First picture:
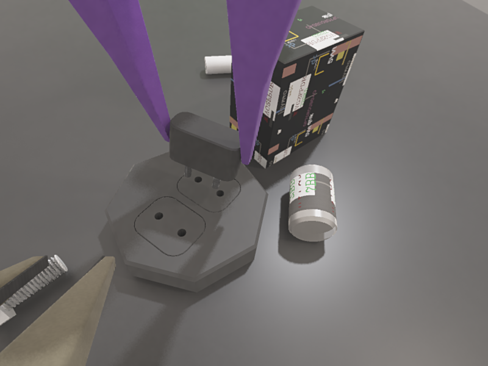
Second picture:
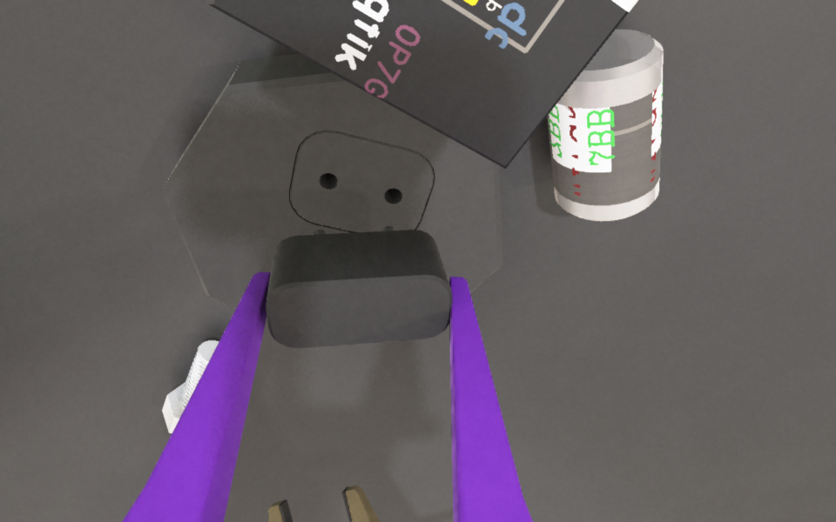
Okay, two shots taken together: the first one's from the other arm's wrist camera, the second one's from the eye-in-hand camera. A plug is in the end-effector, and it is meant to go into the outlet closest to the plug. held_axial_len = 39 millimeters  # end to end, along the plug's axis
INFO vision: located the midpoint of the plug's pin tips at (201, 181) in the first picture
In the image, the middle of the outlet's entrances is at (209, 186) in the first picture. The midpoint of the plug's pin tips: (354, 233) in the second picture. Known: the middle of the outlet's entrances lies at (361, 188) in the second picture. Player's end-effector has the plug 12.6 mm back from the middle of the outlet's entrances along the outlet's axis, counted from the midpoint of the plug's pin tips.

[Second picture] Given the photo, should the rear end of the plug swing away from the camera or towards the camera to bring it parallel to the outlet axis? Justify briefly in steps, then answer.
Leading end at (354, 233)
30 mm back along its center line: (359, 291)
If it were straight, that would be at (347, 306)
The difference has a component of 14.9 px towards the camera
At about 3.13 px/mm, that's 14.9 / 3.13 = 4.8 mm
Its rear end leans asin(4.8 / 30) = 9° that way, so its leading end points away from the camera
Answer: Away
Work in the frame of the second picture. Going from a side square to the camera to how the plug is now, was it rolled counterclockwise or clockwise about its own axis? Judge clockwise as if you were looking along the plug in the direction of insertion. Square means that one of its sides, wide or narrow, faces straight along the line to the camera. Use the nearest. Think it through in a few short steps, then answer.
Across its leading end, its midline runs from (312, 236) to (396, 231)
Square to the camera, that would run from (312, 237) to (396, 230)
So it's rolled about 2° clockwise
Answer: Clockwise
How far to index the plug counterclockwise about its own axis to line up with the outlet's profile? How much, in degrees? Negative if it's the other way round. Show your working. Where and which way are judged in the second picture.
Across its leading end, its midline runs from (312, 236) to (396, 231)
Matched to the outlet, that would run from (312, 226) to (394, 241)
So it's rolled about 15° counterclockwise
Answer: -15
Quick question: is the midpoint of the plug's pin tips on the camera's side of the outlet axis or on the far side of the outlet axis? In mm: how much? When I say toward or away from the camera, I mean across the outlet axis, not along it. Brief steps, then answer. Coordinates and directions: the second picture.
The second picture: leading end at (354, 233), outlet at (361, 188)
The first picture: leading end at (201, 181), outlet at (209, 186)
Let g be the gap along the axis, d the offset away from the second picture's camera, and s the offset to the right in the second picture
s ≈ -0.7 mm
In the second picture it looks 12.6 mm out along the axis: 0.53 g + 0.85 d = 12.6
In the first picture it looks 3.4 mm out along the axis: 0.61 g - 0.66 d - 0.44 s = 3.4
Solving: g = 12.6 mm, d = 7.0 mm
Answer: Far side, 7.0 mm
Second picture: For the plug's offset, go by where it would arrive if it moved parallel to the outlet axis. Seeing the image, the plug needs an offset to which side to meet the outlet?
The right
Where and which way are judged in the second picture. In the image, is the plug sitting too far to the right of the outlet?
No
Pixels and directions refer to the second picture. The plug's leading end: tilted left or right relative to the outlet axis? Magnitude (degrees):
Left, 5°
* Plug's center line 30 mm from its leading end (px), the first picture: (207, 143)
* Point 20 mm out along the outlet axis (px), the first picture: (207, 166)
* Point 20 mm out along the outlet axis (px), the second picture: (357, 229)
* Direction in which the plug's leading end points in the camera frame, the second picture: [-0.13, -0.49, 0.86]
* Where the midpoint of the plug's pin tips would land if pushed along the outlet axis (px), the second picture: (356, 208)
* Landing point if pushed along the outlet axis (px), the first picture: (202, 193)
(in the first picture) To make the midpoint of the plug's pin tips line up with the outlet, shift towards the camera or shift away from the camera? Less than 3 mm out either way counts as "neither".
Away
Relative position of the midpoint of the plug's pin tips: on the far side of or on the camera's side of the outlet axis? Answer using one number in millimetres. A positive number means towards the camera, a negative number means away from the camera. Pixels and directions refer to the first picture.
5.4
